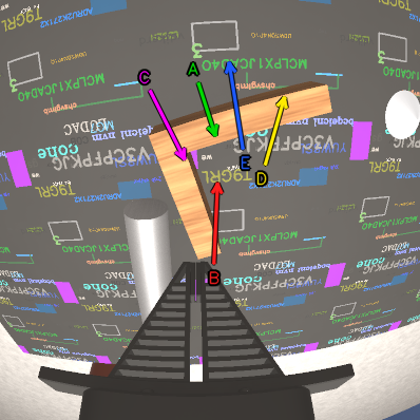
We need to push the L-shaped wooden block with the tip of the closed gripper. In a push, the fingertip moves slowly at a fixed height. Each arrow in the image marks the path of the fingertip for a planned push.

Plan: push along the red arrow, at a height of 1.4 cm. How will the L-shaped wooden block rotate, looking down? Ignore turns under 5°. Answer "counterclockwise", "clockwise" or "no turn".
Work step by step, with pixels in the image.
The push goes from (213, 263) to (217, 183).
In the image, it goes mostly up.
The center of mass is at (219, 153).
The push's line passes through the center of mass.
Pushing up, through the center of mass, slides it with almost no turn.
Answer: no turn
